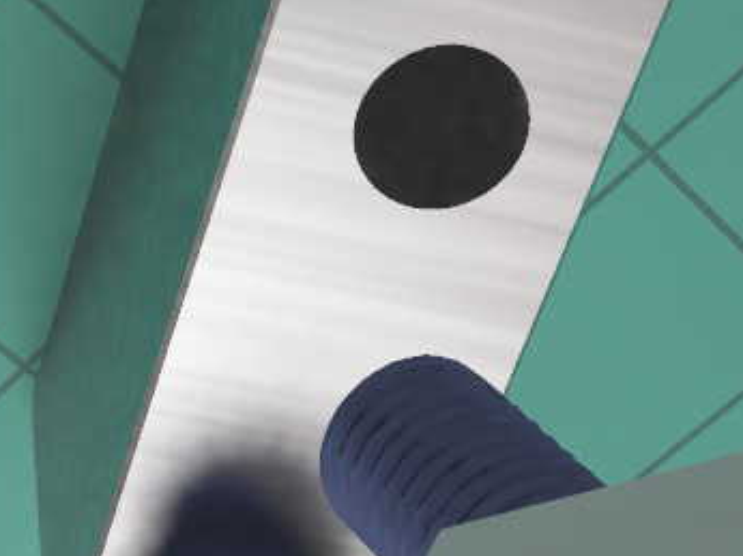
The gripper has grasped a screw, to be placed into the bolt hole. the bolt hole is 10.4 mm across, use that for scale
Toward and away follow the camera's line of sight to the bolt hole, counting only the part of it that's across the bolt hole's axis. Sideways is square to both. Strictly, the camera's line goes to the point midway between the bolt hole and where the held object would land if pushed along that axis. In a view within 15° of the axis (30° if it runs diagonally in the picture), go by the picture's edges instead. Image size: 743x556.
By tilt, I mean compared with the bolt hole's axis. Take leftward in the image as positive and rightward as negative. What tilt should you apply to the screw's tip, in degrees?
-17°

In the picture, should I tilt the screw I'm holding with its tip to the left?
No

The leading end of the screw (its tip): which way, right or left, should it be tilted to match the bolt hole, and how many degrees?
Right, 17°

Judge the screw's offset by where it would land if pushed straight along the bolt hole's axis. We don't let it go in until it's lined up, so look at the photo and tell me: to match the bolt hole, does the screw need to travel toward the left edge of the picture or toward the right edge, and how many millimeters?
Toward the right edge, 7.1 mm
